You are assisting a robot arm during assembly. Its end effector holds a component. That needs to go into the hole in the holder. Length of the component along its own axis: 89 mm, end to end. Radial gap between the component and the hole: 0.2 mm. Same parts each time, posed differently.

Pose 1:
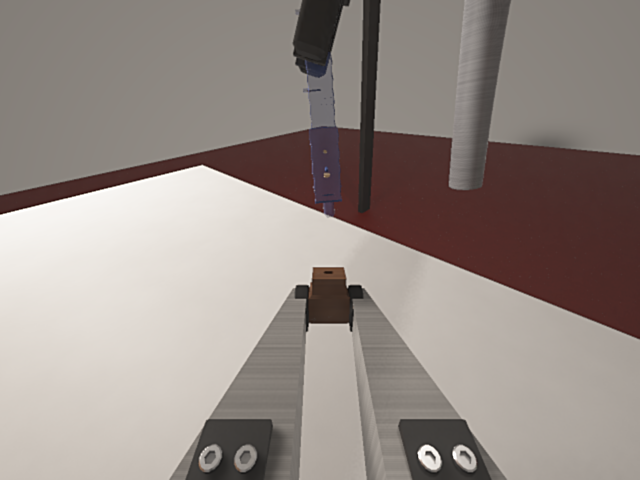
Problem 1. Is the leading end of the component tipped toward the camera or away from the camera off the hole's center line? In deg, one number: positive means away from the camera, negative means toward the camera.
5.8

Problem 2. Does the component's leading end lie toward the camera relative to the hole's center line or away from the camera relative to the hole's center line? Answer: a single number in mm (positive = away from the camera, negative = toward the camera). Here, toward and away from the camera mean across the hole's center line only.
-1.4

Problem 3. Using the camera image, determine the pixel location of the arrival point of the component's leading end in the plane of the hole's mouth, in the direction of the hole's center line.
(329, 273)

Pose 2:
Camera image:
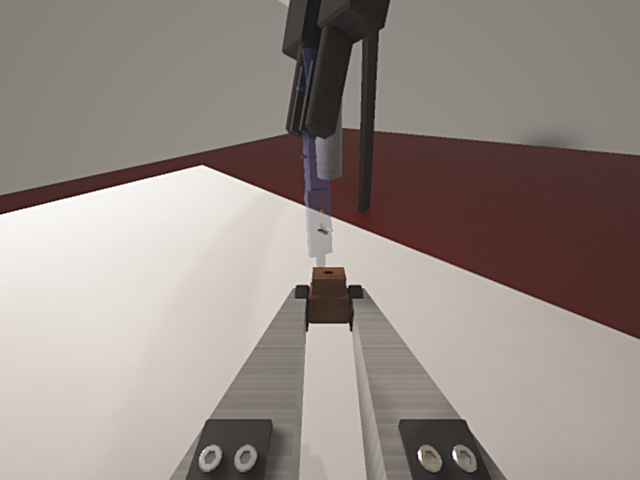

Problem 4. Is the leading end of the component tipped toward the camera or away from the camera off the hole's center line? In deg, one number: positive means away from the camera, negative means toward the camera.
4.9

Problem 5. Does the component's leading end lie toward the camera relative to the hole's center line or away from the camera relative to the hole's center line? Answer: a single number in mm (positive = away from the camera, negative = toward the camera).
-0.9

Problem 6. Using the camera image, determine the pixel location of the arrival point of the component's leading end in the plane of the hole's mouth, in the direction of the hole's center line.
(320, 273)
